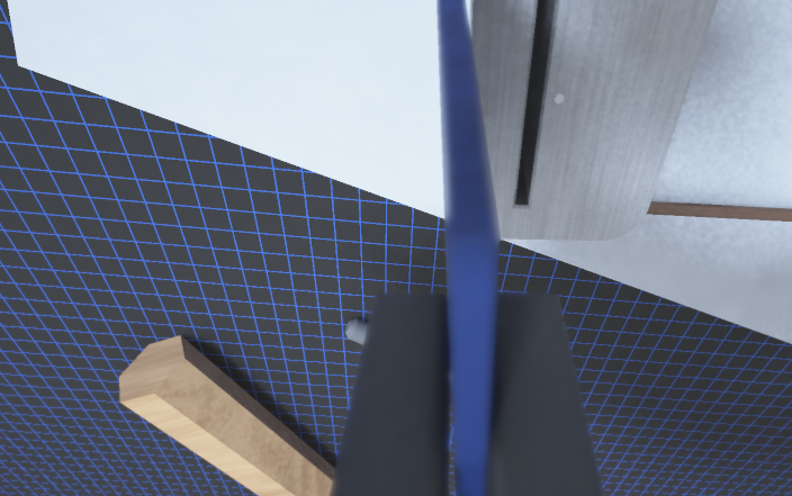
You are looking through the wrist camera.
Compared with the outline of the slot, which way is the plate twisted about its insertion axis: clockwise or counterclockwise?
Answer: It's twisted counterclockwise.
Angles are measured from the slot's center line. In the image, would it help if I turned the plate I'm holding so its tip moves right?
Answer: Yes
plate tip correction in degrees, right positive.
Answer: 3.0
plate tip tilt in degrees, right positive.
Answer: -3.0
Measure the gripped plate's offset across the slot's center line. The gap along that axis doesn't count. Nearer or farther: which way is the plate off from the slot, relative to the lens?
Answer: Nearer
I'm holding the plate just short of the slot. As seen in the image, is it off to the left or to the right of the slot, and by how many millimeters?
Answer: To the left, 18 mm
